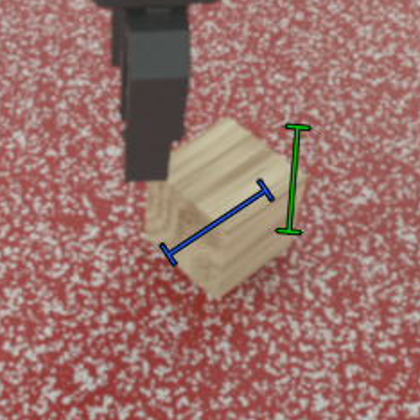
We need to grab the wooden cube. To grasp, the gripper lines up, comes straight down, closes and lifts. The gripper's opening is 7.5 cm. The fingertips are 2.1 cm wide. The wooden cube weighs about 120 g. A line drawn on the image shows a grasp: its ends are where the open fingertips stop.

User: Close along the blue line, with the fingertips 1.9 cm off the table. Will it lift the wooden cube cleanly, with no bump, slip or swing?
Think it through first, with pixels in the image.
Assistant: Open fingertips: [168, 254] and [265, 190]
Way in: clear.
The fingers overlap it by 4.0 cm from their tips.
Width at the pads: 5.9 cm
Once gripped, the pads press on it head-on.
Weight: about 120 g
Center of mass: [221, 207], 0.1 cm horizontally from the middle of where it's gripped
The pads can hold that.
Answer: Yes.
